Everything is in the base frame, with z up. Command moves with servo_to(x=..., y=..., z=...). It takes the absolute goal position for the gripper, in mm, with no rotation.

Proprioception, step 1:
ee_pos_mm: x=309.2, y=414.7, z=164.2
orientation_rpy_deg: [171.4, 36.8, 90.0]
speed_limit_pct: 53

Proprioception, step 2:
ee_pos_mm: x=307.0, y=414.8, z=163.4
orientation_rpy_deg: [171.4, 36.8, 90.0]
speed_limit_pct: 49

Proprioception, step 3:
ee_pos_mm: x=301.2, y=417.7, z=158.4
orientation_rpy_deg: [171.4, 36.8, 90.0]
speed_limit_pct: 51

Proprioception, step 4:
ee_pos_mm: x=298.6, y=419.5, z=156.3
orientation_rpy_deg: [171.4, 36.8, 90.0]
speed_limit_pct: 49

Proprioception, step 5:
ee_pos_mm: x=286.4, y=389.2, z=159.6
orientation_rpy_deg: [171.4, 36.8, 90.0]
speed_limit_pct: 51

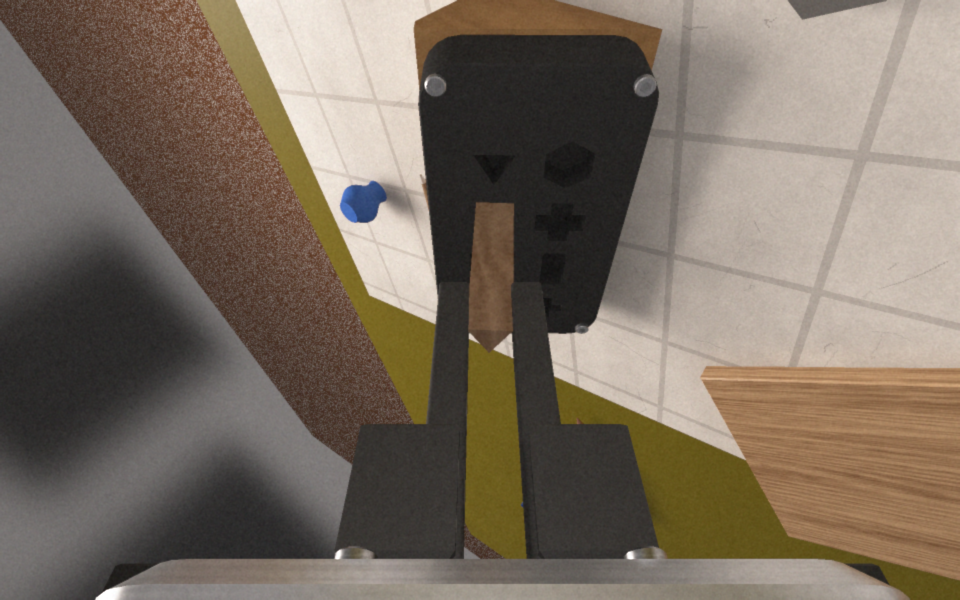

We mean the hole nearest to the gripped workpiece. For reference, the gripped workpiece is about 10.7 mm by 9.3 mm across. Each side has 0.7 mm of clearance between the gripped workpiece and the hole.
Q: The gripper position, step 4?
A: x=298.6, y=419.5, z=156.3

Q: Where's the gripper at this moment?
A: x=286.4, y=389.2, z=159.6

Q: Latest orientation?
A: [171.4, 36.8, 90.0]
